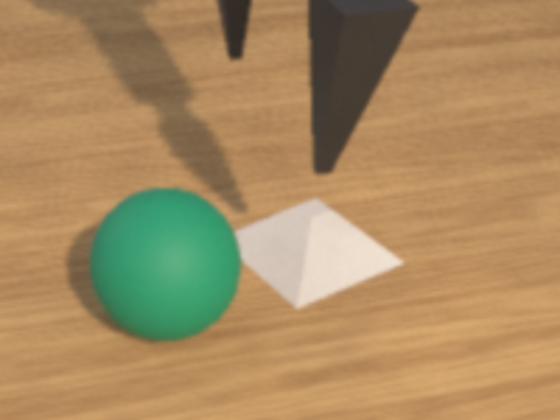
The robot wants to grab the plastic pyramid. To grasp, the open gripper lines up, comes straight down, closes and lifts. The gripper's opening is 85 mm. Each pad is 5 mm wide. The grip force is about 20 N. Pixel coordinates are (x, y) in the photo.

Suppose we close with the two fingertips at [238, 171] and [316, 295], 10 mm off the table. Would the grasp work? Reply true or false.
false
